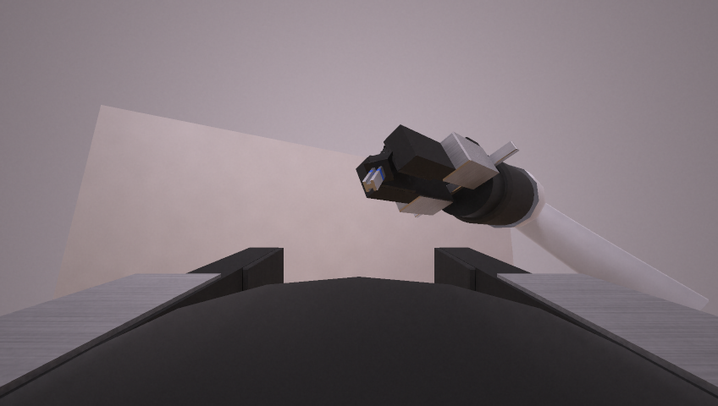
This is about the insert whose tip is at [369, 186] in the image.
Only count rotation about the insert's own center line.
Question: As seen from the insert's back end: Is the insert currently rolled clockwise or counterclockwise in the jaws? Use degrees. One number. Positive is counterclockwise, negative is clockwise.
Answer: 29
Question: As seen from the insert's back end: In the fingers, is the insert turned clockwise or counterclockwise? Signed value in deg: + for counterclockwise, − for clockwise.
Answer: 29
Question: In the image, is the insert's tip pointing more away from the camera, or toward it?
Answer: Toward
